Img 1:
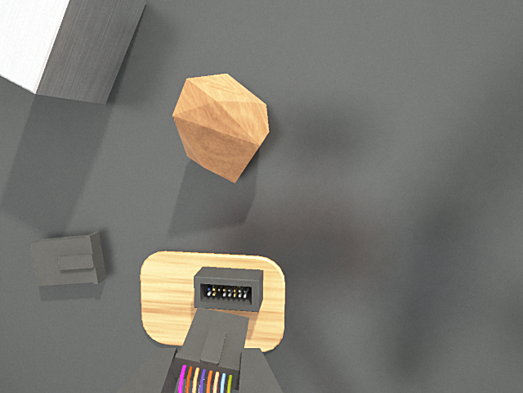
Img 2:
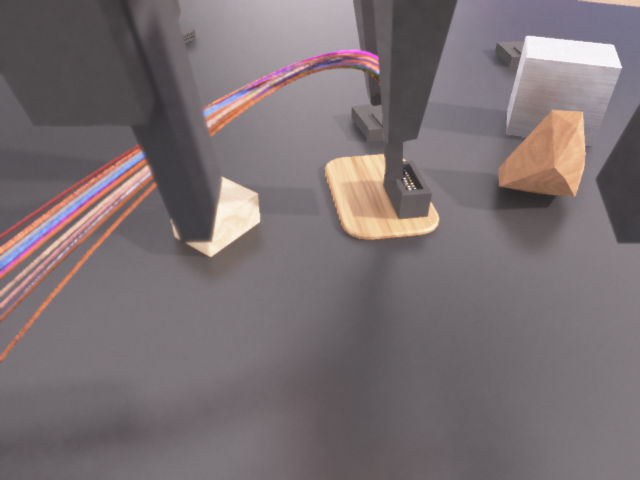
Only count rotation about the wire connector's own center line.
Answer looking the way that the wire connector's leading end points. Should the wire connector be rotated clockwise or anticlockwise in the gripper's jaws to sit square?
Anticlockwise

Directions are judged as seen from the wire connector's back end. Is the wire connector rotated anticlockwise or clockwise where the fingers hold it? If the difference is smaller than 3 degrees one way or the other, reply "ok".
Clockwise

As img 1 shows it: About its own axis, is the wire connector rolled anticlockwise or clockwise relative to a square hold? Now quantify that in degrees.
Clockwise, 11 degrees
